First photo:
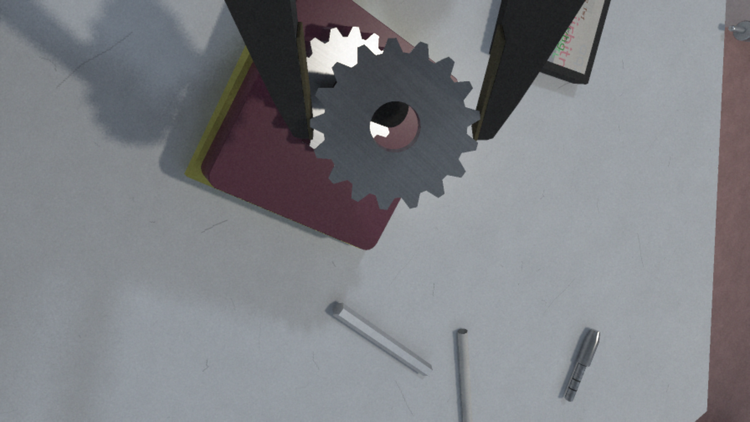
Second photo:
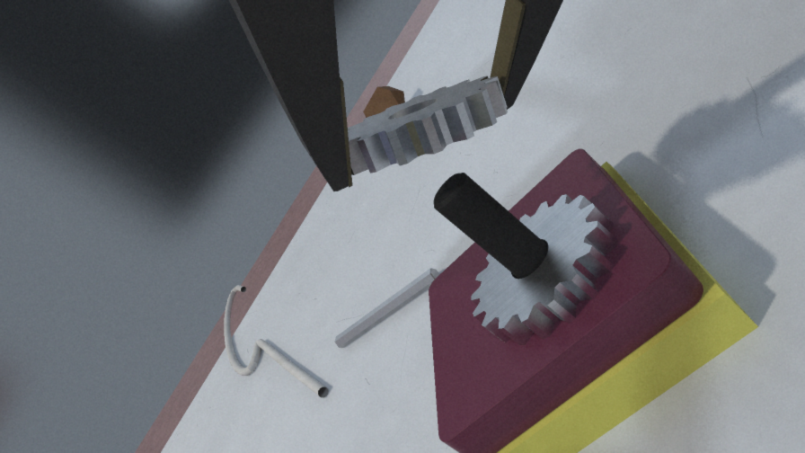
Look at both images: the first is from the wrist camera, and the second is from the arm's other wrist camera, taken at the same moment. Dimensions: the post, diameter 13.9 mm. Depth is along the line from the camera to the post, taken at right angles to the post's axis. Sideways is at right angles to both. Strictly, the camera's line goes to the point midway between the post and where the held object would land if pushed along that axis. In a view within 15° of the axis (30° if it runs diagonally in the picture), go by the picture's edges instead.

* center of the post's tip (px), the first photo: (393, 108)
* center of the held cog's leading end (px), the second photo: (423, 138)
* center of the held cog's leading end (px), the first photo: (393, 125)
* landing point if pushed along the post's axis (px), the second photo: (457, 168)
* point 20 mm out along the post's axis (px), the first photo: (425, 118)
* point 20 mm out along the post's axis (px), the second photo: (396, 145)
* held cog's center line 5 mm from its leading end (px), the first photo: (394, 126)
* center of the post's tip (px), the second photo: (446, 188)
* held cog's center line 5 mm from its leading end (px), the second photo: (417, 122)
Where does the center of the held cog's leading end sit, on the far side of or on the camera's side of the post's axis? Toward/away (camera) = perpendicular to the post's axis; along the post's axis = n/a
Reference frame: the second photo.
far side
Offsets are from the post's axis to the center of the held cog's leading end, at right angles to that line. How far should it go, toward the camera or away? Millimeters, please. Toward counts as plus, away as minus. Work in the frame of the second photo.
+4.9 mm
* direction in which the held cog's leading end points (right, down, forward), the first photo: [-0.02, -0.23, 0.97]
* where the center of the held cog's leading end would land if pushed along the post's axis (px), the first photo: (373, 117)
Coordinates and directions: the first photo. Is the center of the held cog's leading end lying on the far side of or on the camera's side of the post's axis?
camera's side
